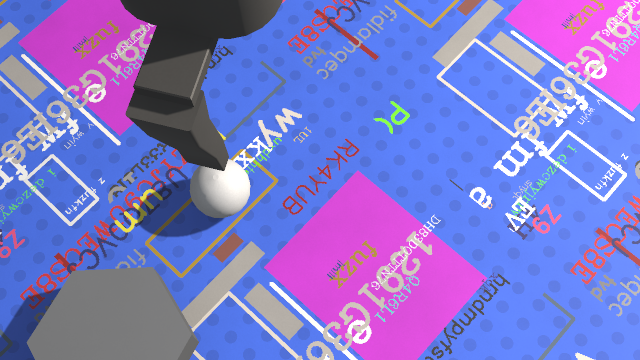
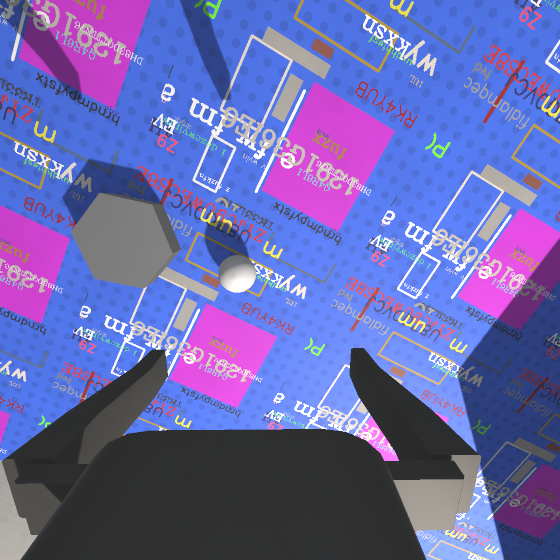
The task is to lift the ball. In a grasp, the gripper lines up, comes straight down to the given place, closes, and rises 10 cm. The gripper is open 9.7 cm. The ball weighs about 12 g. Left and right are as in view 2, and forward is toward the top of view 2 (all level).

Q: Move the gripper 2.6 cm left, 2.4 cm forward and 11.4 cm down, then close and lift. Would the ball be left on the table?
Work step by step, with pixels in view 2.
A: Open fingertips: (181, 269) and (291, 269)
Their height above the table: 1.8 cm
Way in: clear.
The fingers overlap it by 1.5 cm from their tips.
Width at the pads: 3.2 cm
Once gripped, the pads press on it about 10° from head-on.
Weight: about 12 g
Center of mass: (237, 273), 0.4 cm horizontally from the middle of where it's gripped
The pads can hold that.
Answer: No

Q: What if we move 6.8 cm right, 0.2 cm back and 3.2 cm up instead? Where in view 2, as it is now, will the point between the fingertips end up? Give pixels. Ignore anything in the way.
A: (414, 405)

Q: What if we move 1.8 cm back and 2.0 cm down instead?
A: (261, 370)

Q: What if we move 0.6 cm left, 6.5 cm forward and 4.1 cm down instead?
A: (250, 230)

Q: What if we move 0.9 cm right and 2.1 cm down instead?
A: (275, 343)

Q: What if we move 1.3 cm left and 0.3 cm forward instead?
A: (234, 357)

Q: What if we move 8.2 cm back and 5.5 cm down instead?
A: (264, 419)

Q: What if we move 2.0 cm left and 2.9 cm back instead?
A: (223, 409)

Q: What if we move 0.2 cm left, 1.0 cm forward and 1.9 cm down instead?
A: (257, 329)
